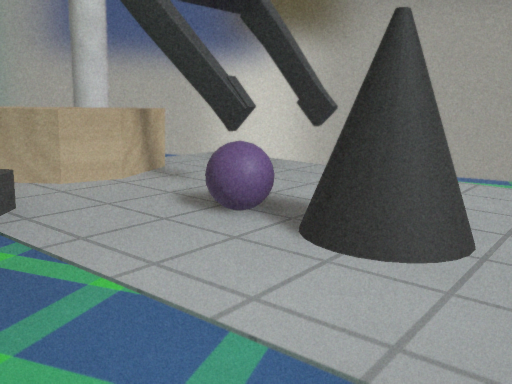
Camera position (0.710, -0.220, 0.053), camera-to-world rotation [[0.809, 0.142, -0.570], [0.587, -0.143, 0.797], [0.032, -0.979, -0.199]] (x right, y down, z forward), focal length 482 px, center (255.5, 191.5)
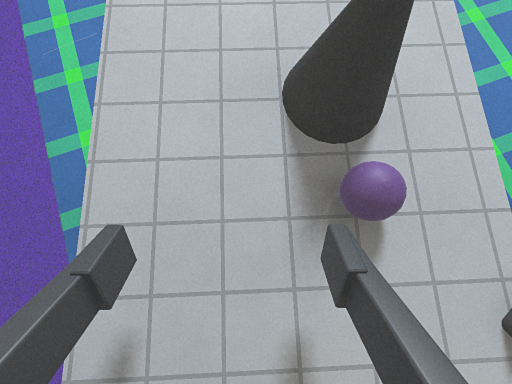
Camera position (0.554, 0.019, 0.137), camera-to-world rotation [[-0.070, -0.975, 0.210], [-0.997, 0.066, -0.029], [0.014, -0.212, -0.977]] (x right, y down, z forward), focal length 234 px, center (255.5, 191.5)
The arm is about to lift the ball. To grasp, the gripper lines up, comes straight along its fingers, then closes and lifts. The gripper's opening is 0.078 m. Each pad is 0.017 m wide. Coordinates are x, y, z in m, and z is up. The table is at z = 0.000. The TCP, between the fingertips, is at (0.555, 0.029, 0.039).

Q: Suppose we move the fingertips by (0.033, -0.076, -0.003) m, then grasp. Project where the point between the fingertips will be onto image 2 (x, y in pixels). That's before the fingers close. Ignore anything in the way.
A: (390, 157)

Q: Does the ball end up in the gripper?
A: No
